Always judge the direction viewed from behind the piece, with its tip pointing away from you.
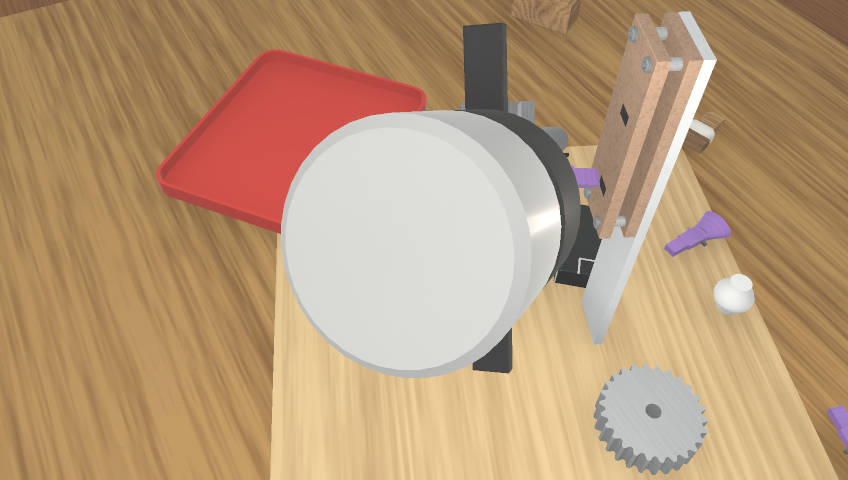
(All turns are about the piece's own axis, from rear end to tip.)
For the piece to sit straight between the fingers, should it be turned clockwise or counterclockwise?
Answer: clockwise
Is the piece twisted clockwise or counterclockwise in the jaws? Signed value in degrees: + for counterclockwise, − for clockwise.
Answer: 23.4
